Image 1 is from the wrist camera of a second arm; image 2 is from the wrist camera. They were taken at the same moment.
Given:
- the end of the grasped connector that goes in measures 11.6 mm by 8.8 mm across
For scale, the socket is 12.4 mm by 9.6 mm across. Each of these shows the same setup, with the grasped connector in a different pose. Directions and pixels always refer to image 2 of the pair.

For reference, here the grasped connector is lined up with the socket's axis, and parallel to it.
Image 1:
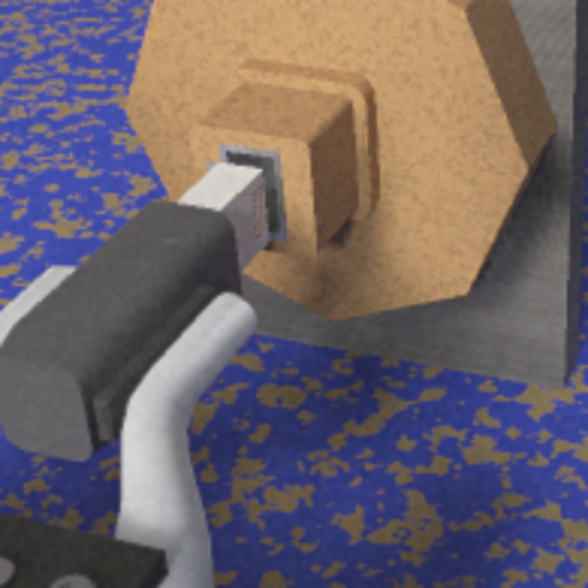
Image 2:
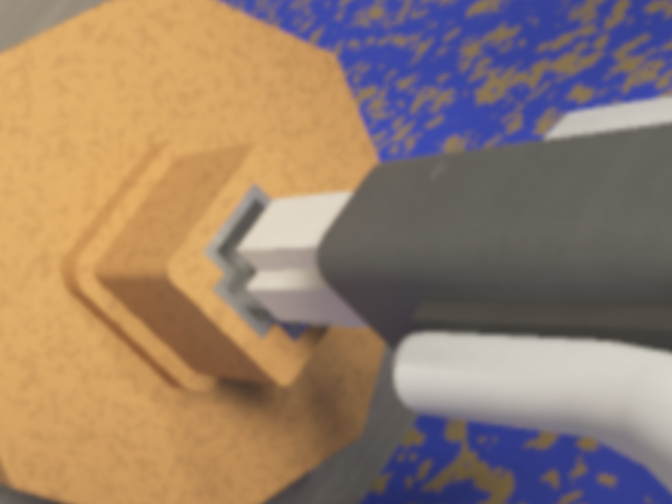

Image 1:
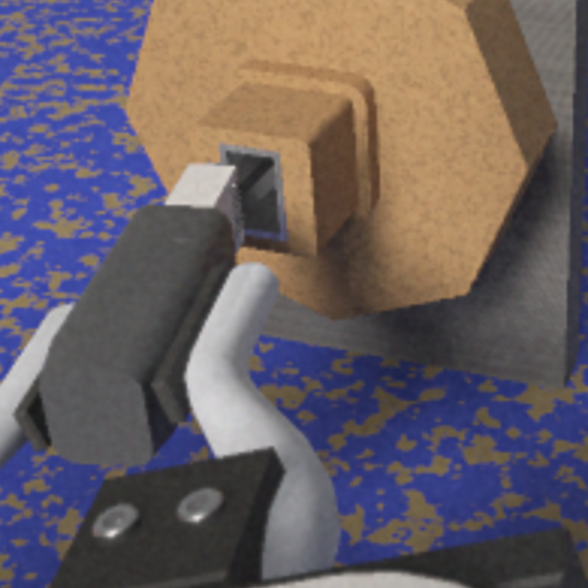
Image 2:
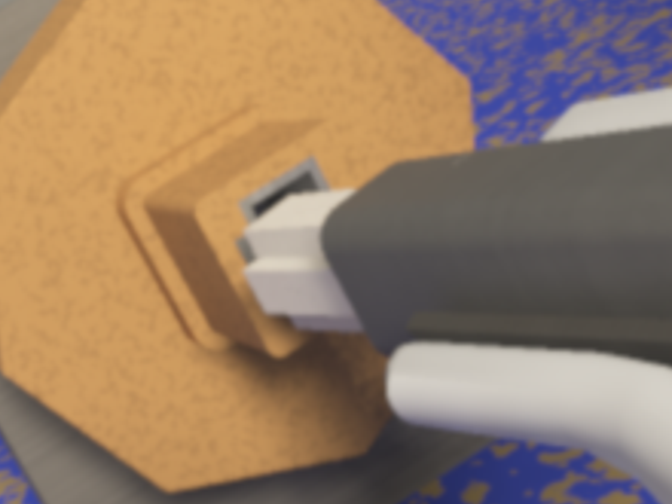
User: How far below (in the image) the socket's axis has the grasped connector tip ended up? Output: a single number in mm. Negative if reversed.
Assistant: 2.7
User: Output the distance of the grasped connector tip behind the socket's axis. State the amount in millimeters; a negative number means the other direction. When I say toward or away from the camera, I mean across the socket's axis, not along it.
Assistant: -2.8
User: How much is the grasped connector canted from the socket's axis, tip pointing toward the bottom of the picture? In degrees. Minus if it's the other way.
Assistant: 8
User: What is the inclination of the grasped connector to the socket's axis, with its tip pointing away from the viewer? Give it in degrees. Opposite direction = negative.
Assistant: -9
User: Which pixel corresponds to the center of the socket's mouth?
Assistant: (306, 238)
